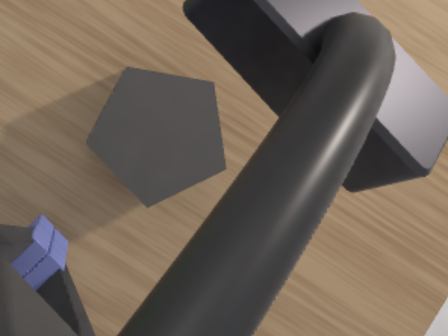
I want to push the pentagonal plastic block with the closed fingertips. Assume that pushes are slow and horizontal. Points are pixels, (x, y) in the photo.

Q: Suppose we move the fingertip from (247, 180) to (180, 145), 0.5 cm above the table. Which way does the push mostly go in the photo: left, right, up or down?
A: left

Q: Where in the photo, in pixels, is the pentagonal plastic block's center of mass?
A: (156, 131)

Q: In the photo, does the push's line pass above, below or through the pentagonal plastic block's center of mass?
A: Through it

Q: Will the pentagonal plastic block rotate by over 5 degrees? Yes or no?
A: No
